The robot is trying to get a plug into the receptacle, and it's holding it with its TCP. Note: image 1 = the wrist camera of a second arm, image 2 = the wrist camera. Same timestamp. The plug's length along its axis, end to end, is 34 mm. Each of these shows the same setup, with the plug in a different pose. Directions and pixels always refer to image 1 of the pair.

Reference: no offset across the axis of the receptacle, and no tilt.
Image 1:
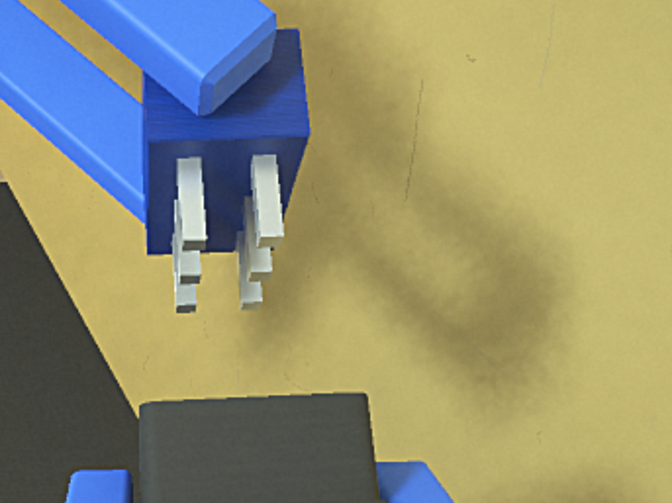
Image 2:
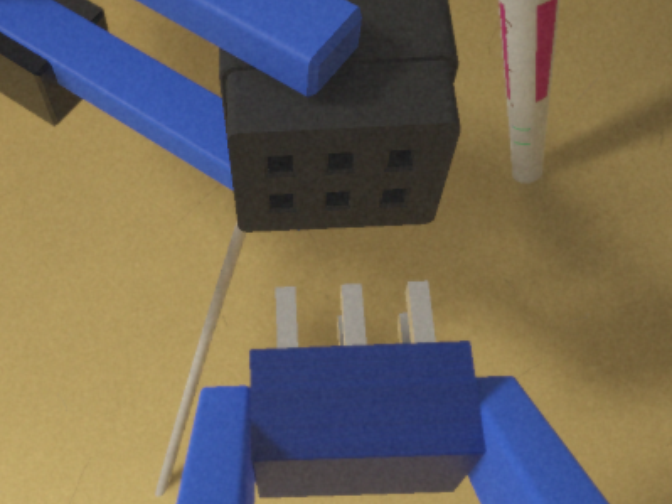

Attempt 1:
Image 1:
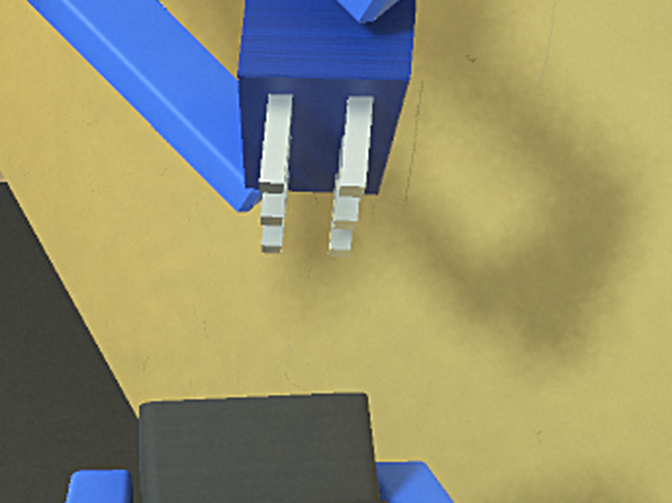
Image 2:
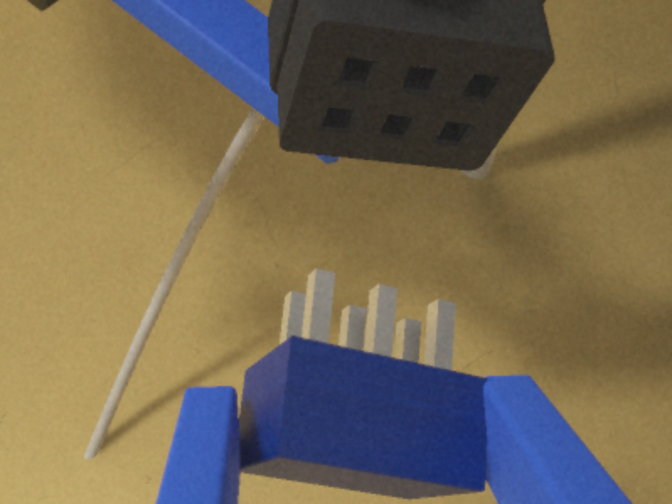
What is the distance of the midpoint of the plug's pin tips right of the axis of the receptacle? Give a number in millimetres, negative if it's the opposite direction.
15
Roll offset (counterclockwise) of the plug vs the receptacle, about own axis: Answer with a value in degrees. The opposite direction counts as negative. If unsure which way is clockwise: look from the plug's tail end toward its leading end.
-8
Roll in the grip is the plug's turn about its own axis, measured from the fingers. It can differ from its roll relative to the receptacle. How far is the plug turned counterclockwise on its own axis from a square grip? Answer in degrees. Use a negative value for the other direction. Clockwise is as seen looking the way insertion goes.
-21
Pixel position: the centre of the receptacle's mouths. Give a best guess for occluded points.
[237, 438]
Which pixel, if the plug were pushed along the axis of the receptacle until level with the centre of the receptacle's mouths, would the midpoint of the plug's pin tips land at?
[329, 424]
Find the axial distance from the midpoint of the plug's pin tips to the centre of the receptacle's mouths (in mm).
35 mm

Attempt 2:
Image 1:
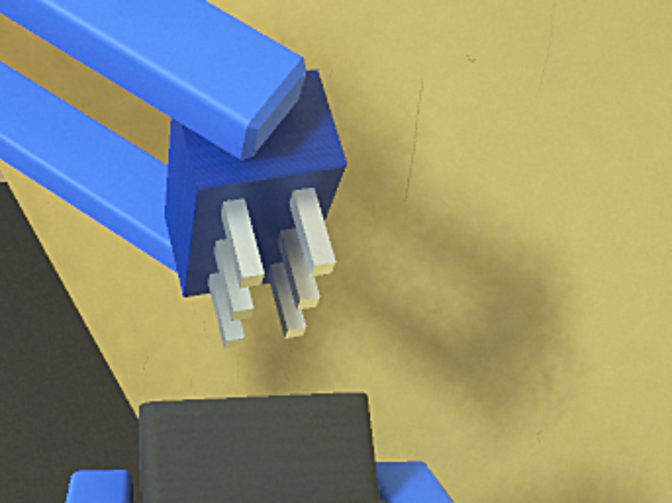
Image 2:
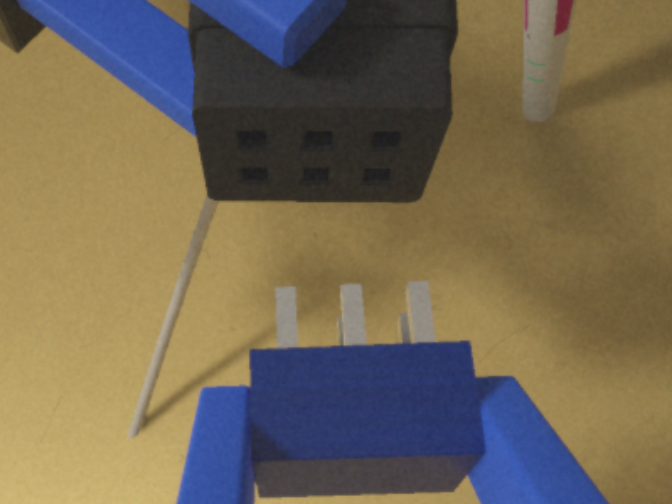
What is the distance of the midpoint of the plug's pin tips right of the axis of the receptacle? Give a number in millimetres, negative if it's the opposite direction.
8
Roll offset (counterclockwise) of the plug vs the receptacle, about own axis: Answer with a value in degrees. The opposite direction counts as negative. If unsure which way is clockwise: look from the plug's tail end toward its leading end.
1
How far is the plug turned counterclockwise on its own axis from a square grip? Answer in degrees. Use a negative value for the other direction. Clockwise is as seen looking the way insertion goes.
0
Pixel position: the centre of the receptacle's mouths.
[237, 438]
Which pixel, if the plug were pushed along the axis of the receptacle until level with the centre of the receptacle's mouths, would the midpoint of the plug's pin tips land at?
[288, 446]
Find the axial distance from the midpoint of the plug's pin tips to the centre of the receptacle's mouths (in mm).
25 mm
